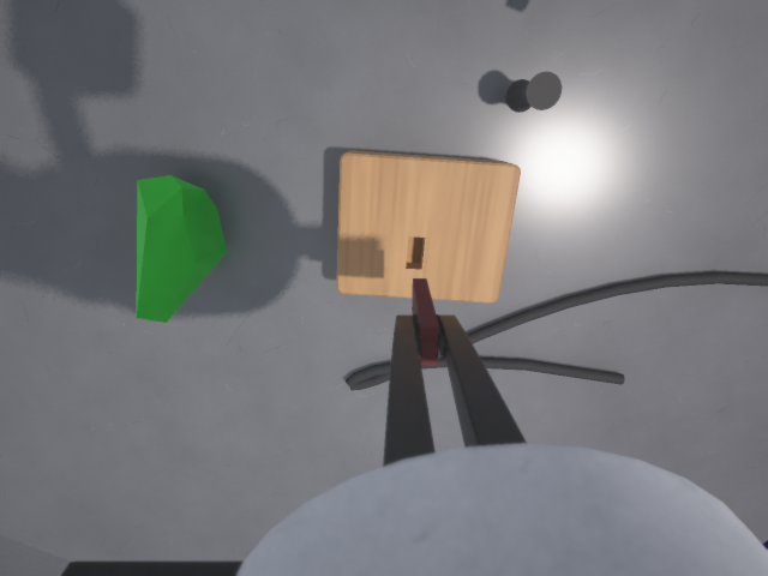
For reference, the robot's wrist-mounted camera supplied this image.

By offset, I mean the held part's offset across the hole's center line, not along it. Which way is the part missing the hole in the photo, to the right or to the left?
It's missing it to the left.

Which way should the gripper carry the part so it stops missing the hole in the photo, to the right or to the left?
It should carry it to the right.

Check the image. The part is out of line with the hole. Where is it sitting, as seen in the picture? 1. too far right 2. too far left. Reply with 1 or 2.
2

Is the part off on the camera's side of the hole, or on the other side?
the other side
